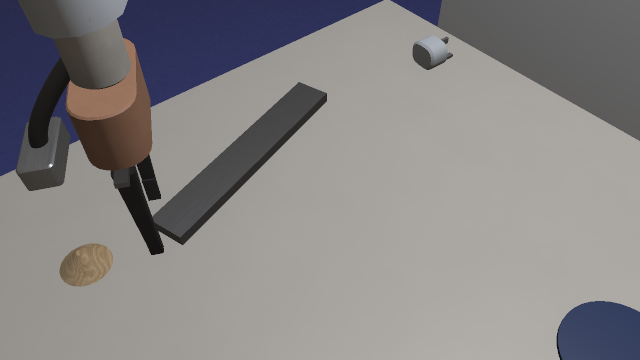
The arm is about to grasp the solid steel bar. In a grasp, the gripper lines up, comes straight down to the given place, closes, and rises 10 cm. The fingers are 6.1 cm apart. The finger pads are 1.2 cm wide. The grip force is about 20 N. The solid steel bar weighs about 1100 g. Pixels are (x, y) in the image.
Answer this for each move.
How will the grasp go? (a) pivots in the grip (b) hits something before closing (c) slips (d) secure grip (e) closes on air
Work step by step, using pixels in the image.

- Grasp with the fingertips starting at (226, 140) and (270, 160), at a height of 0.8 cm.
Way in: clear.
The fingers overlap it by 0.5 cm from their tips.
Width at the pads: 4.0 cm
Once gripped, the pads press on it head-on.
Weight: about 1100 g
Center of mass: (248, 153), 0.3 cm horizontally from the middle of where it's gripped
The pads can hold that.
Answer: d
